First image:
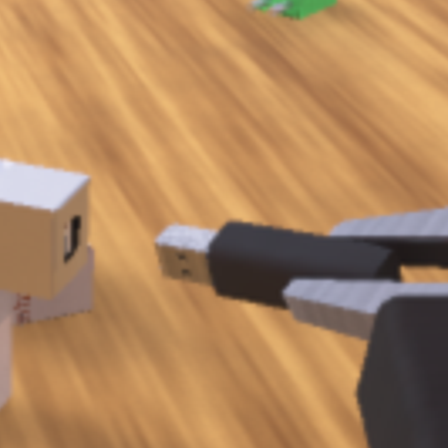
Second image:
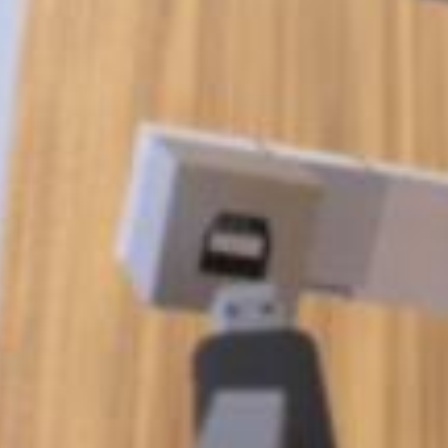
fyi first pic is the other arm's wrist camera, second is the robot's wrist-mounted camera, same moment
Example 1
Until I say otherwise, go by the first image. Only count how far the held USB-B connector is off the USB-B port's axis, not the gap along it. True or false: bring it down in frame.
True
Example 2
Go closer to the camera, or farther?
Farther.
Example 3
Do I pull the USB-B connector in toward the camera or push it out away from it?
Push it out away from the camera, 4 mm.
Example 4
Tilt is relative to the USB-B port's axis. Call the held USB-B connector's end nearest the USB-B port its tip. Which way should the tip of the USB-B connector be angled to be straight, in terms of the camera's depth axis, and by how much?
Toward the camera, 15.3°
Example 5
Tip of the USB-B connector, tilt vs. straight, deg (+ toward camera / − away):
-15.3°
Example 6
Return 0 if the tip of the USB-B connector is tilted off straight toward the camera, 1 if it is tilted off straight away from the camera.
1
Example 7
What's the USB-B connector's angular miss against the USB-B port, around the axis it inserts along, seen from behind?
16.0 degrees counterclockwise
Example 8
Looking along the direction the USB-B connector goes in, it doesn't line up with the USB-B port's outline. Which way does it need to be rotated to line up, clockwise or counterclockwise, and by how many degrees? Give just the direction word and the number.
clockwise 16.0
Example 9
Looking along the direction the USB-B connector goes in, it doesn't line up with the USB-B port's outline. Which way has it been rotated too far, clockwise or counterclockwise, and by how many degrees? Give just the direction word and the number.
counterclockwise 16.0
